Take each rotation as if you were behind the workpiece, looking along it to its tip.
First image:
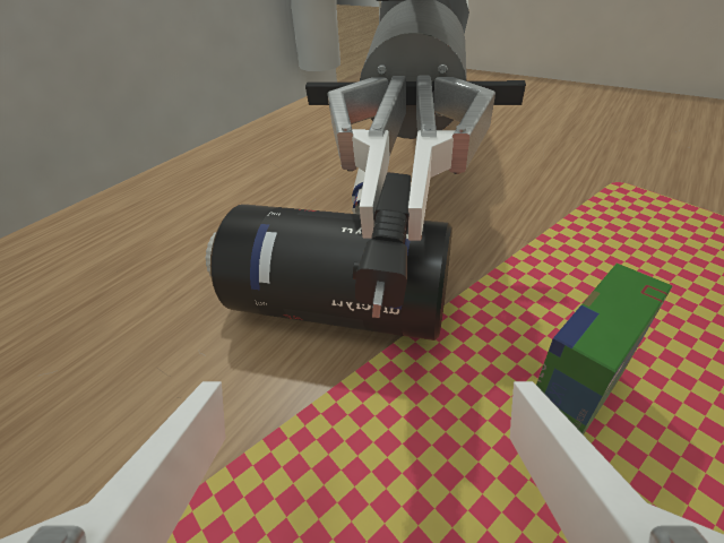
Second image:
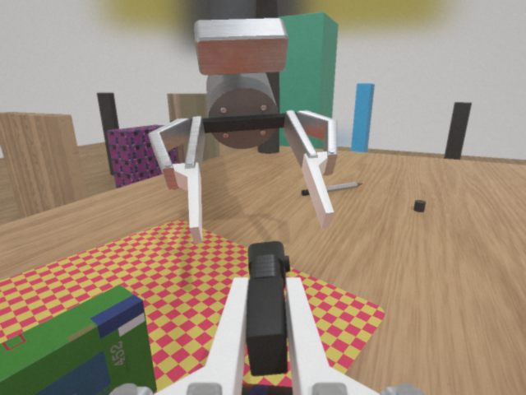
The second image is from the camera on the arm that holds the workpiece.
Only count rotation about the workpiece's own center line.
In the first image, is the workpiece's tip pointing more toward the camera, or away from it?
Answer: Toward
